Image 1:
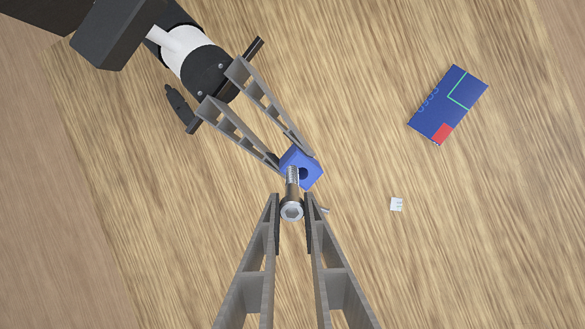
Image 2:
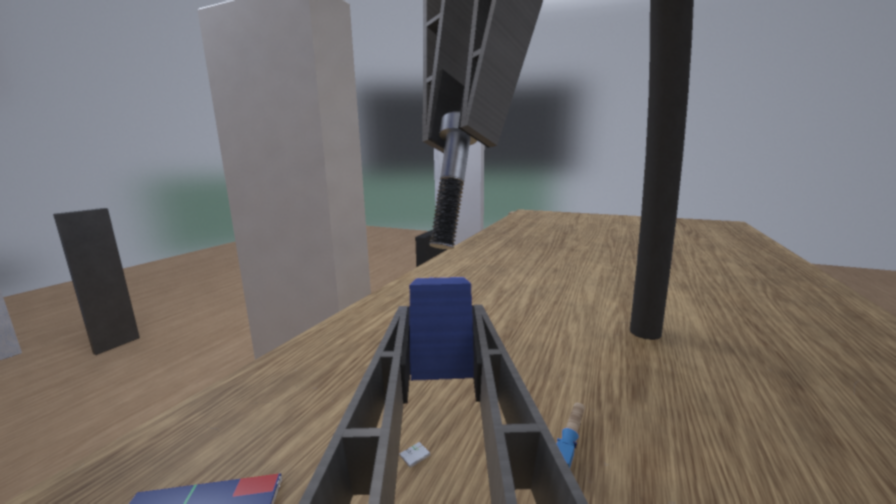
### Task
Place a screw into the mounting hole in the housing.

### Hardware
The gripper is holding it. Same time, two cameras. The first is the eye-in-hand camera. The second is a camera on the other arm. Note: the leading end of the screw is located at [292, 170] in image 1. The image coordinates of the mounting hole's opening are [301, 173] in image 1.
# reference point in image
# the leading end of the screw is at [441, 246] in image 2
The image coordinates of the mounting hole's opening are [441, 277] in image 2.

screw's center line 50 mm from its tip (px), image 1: [291, 210]
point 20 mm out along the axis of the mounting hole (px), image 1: [304, 182]
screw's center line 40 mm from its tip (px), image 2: [456, 148]
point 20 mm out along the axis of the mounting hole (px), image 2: [440, 228]
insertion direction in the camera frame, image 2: [0.02, 1.00, -0.08]
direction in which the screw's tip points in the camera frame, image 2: [-0.14, 0.98, -0.16]
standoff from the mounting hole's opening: 11.7 mm
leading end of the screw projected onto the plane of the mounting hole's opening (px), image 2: [442, 277]
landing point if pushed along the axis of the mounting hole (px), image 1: [291, 165]
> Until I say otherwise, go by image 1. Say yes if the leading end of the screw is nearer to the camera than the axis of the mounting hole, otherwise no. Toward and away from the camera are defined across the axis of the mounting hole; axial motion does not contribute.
yes
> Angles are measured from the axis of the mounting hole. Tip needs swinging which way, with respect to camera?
Away from the camera.
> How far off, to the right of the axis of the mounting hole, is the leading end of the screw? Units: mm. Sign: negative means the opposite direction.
-7.0
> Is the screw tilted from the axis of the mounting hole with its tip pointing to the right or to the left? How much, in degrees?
right, 5 deg
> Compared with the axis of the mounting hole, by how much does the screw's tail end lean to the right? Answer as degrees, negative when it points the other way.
-5
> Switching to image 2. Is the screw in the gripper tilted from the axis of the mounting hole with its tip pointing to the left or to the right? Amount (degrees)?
left, 10 deg
